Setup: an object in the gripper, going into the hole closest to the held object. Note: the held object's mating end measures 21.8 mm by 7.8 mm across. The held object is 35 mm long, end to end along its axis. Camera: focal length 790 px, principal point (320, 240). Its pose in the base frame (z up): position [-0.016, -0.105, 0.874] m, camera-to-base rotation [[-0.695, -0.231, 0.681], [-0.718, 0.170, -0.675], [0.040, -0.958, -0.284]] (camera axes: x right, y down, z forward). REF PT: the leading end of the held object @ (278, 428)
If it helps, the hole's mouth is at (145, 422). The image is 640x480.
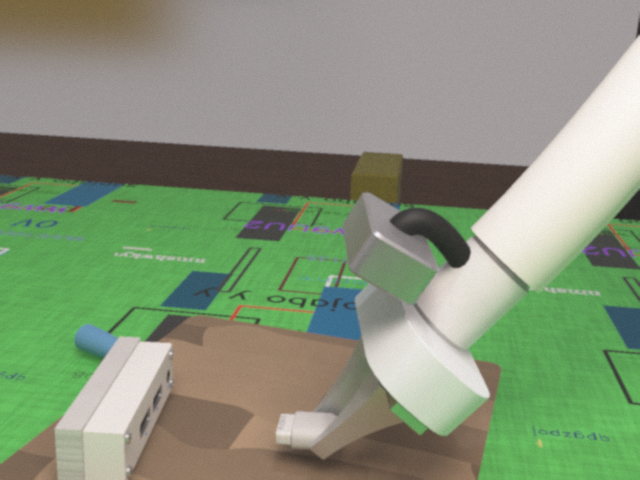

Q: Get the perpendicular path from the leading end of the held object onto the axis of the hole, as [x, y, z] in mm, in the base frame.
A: [0.5, -0.5, -1.1]

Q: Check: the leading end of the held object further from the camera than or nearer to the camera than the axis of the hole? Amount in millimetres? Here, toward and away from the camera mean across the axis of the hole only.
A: Hard to tell from this view: probably between 5.0 mm nearer and 6.0 mm further. I'd look again from closer, or from another side.

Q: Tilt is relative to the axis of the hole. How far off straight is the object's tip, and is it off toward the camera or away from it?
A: 3.5°, away from the camera

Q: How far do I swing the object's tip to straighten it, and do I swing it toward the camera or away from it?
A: 3.5°, toward the camera

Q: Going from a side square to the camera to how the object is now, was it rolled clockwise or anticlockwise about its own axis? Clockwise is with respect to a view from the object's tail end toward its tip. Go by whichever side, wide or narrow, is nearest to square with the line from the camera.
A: anticlockwise

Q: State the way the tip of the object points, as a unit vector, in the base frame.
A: [0.76, 0.65, -0.03]

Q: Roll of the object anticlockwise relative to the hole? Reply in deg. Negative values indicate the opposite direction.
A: +1.7
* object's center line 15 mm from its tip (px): (305, 430)
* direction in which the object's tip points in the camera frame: [-1.00, -0.04, 0.09]
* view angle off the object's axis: 82.8°
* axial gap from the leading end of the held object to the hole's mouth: 76.1 mm
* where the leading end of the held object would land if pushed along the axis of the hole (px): (144, 421)
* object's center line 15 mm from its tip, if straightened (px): (305, 430)
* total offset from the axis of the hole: 1.3 mm
